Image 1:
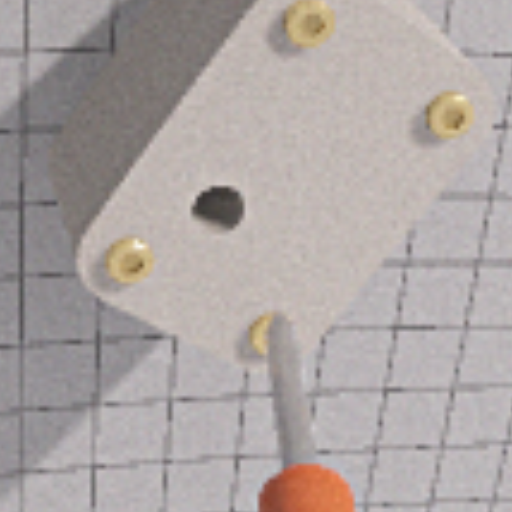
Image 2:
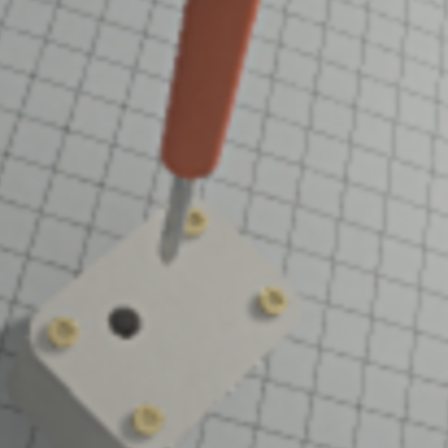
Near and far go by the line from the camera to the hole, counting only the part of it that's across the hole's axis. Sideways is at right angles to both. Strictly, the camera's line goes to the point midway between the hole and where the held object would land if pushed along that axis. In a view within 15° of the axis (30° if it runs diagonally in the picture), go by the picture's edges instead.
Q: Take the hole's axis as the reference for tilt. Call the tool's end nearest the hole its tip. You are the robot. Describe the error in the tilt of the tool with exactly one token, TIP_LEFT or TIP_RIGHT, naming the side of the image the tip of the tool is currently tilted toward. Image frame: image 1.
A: TIP_RIGHT
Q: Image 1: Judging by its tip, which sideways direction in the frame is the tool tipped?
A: Right
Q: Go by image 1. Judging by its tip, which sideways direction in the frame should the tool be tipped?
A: Left
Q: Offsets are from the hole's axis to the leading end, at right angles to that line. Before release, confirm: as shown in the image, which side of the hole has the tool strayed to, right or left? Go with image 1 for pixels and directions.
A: Right
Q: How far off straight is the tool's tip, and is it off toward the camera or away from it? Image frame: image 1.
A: 4°, away from the camera
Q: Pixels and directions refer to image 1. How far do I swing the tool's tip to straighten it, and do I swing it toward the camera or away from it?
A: 4°, toward the camera
